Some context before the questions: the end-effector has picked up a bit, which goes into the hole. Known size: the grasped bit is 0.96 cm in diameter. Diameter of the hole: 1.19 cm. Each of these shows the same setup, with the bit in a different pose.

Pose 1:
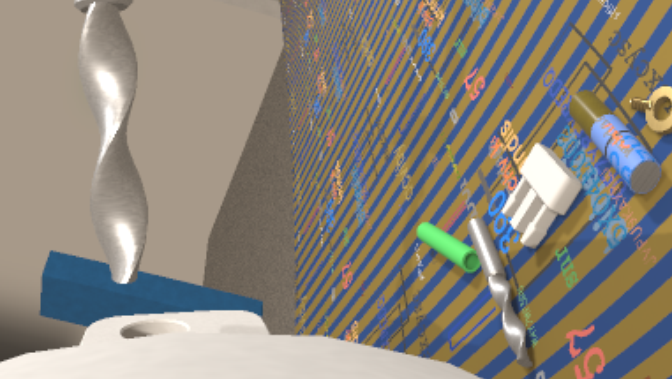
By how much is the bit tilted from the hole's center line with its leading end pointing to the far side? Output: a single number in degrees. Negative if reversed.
0

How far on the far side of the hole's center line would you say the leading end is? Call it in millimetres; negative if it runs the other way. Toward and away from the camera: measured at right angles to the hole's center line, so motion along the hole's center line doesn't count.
-2.0

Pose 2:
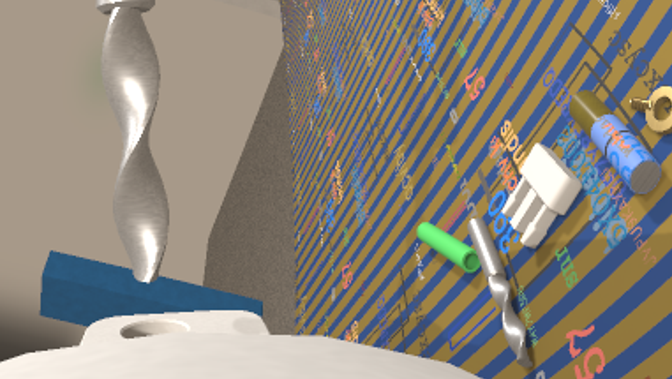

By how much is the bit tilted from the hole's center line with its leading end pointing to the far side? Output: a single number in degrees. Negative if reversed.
5

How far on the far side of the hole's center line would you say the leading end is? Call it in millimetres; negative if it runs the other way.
1.8

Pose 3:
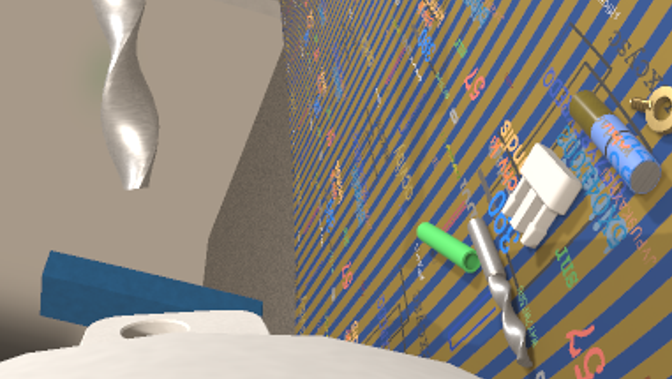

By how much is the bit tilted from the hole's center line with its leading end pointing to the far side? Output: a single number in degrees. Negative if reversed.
-3

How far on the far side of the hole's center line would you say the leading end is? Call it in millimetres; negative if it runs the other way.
-0.6

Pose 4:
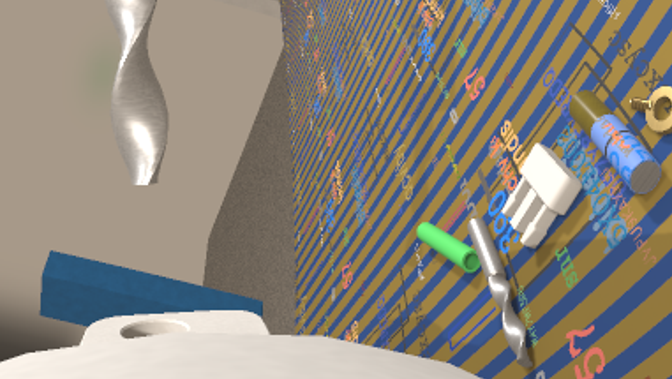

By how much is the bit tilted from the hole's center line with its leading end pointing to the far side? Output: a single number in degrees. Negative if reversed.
0

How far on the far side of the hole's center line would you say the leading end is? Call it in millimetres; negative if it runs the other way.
0.0

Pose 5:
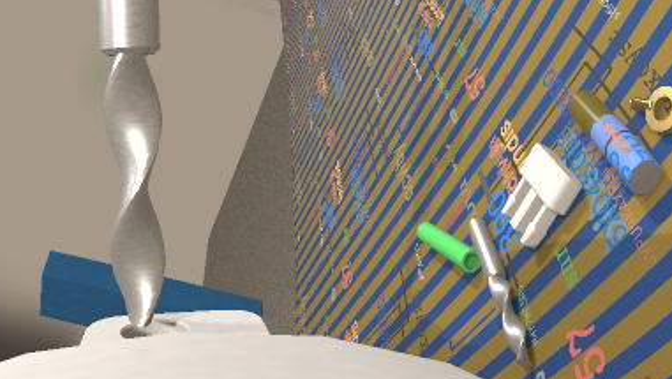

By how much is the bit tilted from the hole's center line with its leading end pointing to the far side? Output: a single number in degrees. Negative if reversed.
6

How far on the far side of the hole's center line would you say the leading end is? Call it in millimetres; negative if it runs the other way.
1.7

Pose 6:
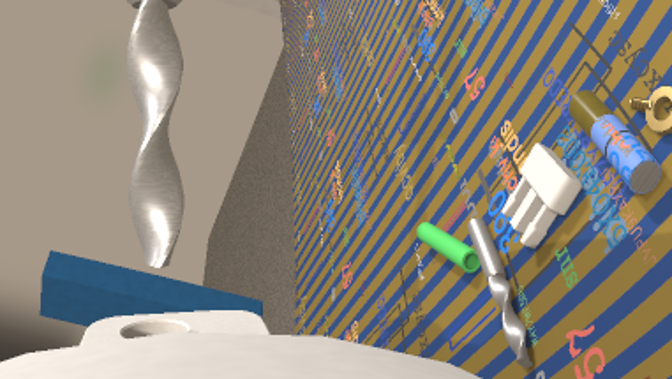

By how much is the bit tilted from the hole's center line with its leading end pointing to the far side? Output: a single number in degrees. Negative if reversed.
-2

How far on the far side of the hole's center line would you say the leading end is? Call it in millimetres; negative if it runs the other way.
1.8

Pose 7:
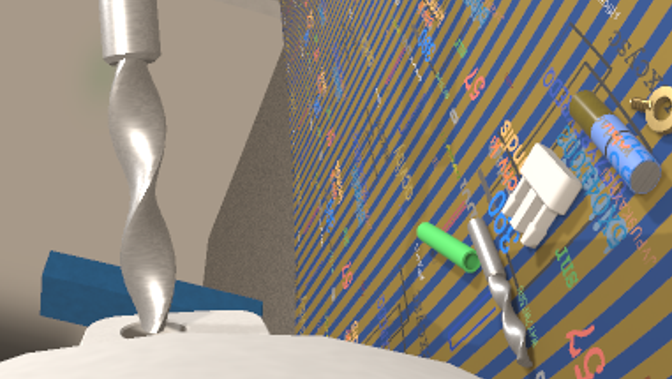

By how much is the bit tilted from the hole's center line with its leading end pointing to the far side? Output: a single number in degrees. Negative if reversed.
1

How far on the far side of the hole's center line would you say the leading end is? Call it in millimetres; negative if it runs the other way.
-0.1

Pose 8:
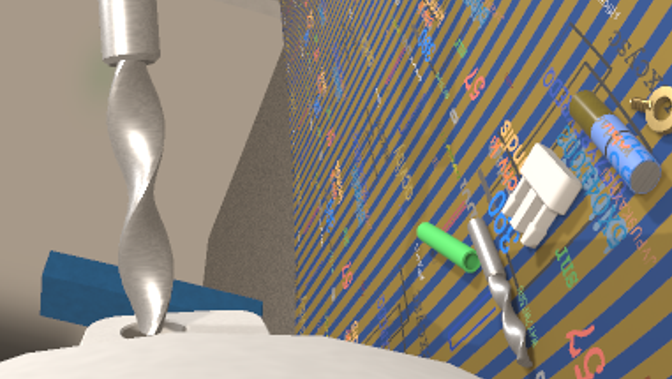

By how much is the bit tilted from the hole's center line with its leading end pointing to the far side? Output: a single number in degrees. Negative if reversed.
0

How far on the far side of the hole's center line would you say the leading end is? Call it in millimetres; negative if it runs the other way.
-0.4
